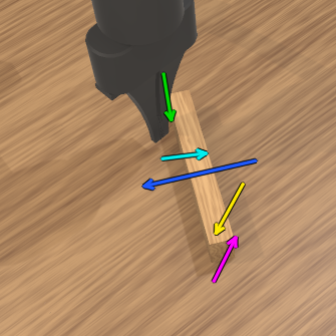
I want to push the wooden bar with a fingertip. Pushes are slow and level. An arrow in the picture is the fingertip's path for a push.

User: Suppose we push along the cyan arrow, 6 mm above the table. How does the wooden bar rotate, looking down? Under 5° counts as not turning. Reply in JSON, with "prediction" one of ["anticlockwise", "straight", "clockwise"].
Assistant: {"prediction": "clockwise"}
